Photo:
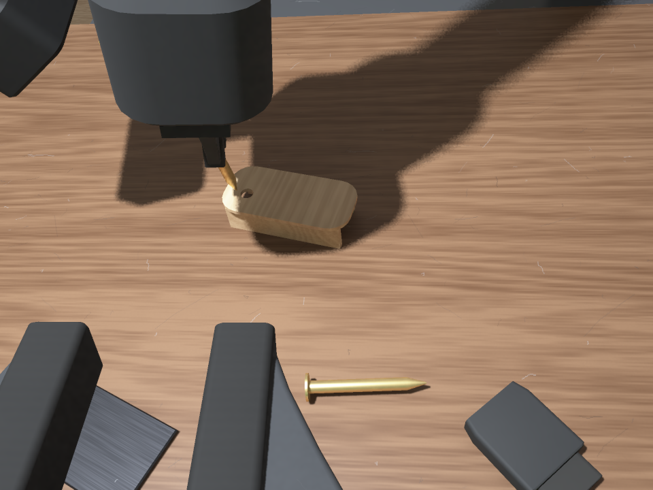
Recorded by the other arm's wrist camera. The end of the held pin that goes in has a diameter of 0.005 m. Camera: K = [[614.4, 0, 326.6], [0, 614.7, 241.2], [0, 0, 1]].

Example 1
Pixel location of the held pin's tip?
(236,190)
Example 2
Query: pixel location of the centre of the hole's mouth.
(246,193)
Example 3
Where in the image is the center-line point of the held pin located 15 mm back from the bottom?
(224,168)
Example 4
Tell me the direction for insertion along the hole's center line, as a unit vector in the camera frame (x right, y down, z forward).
[0.08, 0.62, 0.78]
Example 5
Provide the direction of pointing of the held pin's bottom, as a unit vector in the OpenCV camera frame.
[0.24, 0.59, 0.77]
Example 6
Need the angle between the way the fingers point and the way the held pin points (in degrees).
17°
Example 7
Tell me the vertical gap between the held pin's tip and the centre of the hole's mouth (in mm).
1.4 mm
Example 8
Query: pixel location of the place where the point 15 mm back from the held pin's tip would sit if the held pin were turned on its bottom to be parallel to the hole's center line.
(230,167)
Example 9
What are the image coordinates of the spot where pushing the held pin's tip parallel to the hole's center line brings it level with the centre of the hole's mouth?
(237,192)
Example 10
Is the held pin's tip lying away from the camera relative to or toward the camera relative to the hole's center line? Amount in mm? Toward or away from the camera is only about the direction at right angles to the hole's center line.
away, 2.5 mm
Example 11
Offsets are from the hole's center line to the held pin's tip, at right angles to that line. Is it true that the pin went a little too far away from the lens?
Yes
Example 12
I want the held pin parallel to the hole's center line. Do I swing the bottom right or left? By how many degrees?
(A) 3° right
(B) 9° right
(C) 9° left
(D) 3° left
C
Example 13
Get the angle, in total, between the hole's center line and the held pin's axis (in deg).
9°
